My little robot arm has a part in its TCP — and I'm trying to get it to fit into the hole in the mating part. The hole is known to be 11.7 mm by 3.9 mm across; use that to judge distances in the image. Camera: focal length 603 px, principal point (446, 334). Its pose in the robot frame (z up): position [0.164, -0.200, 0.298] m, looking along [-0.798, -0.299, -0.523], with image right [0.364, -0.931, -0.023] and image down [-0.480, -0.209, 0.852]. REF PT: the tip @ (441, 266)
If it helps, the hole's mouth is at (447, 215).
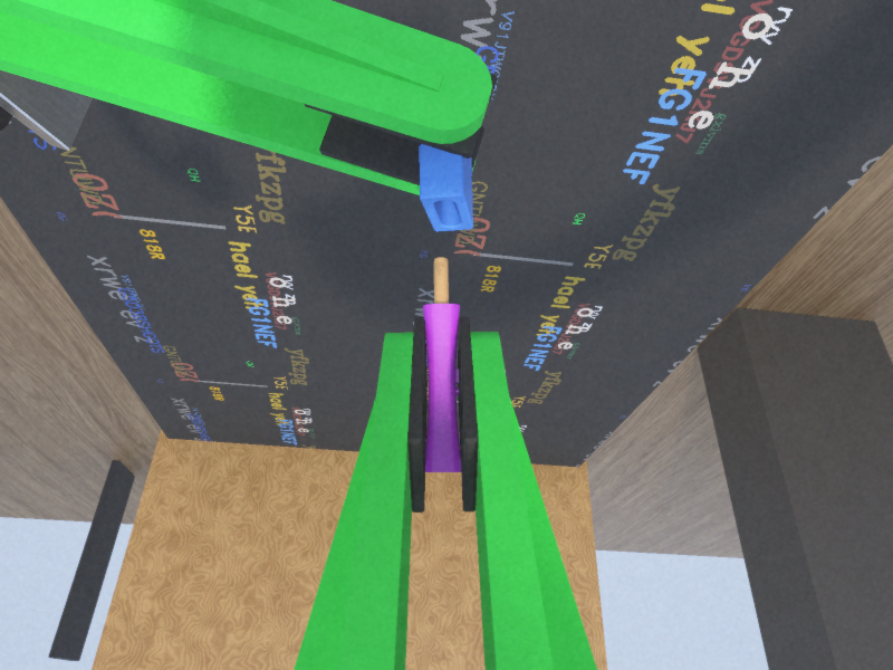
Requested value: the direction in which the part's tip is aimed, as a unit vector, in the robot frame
[0.29, 0.15, -0.94]
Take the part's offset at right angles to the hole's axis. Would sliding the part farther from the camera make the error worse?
Yes
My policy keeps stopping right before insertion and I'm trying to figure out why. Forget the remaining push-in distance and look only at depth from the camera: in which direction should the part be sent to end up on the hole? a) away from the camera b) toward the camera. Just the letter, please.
b
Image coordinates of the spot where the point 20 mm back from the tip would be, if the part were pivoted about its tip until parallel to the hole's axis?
(442, 374)
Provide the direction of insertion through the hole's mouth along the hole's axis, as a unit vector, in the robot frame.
[0.29, 0.15, -0.94]
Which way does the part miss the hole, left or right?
left
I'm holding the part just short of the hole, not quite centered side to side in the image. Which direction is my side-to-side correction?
Rightward.
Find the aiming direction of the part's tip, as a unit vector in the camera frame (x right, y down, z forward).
[-0.01, -0.98, 0.22]
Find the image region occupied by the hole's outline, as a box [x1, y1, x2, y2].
[433, 201, 461, 227]
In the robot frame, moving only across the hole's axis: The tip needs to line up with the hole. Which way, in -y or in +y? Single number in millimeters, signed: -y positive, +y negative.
0
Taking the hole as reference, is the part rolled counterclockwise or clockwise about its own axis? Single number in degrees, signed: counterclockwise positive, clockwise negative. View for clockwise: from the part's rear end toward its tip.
-9
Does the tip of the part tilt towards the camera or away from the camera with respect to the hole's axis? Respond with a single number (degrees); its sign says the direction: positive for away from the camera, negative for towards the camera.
0
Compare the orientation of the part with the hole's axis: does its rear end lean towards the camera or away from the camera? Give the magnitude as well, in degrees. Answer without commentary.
0°
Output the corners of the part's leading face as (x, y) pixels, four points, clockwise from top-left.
(434, 257), (447, 257), (447, 274), (434, 274)
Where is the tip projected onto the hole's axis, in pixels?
(448, 258)
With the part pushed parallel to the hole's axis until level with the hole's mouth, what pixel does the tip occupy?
(440, 224)
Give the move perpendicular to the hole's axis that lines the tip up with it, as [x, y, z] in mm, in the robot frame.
[4.4, 0.2, 1.4]
